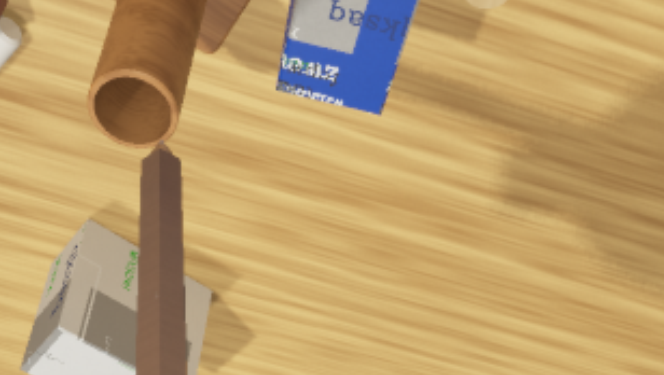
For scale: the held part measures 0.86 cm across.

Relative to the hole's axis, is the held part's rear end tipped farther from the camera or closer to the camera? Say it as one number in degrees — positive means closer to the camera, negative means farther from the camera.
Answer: 15
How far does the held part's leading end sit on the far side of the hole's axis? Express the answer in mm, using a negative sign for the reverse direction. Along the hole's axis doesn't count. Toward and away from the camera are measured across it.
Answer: -4.7
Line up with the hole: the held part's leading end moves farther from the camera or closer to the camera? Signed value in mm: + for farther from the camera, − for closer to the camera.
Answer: 4.7
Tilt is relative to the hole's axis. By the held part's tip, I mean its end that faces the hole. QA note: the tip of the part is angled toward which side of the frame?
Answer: Left
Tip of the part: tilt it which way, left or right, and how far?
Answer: 6° to the right
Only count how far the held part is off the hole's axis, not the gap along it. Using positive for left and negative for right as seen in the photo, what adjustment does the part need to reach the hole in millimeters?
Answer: +7.1 mm
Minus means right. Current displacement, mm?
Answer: -7.1 mm
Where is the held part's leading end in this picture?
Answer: (161, 142)
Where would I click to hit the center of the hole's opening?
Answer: (132, 111)
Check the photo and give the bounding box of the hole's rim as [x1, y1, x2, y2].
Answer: [93, 76, 171, 144]
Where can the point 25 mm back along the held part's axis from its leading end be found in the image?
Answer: (161, 204)
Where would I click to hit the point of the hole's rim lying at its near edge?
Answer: (140, 79)
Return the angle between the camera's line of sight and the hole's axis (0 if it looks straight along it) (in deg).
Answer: 39
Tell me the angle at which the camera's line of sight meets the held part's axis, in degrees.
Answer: 25
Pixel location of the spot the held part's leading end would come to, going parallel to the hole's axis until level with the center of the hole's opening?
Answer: (170, 104)
